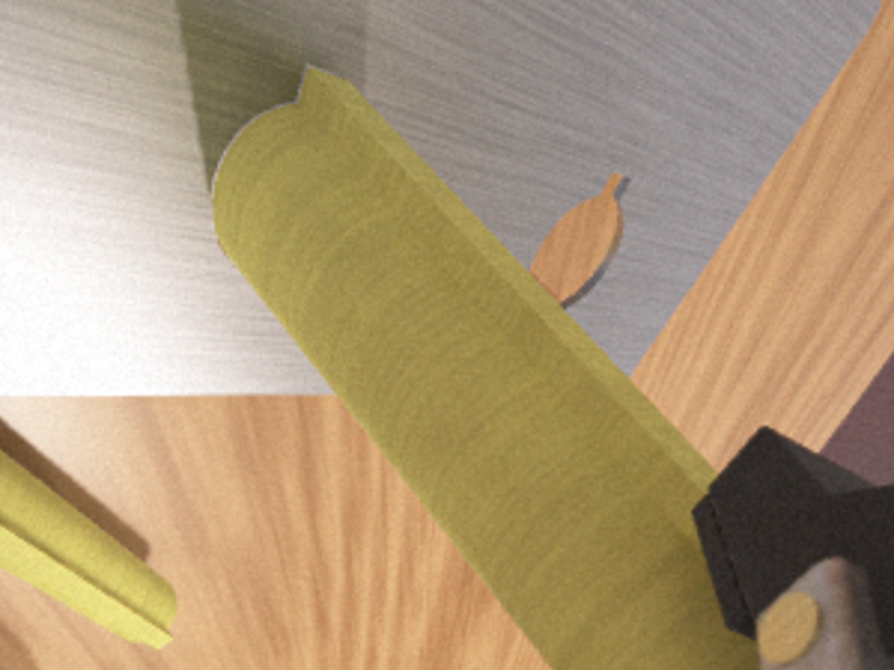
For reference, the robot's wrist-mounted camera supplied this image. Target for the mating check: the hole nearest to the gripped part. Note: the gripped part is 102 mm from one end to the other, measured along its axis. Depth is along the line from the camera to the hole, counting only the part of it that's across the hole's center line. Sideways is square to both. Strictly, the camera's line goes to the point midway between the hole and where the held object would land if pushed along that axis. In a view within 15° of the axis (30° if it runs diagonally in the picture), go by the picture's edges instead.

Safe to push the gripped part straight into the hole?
Yes. It's lined up and straight, so slide it straight in.
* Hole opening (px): (290, 199)
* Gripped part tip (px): (291, 199)
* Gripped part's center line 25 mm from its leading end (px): (394, 321)
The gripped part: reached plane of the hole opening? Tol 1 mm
Yes
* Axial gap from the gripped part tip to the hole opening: 0.02 cm
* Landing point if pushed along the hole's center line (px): (291, 199)
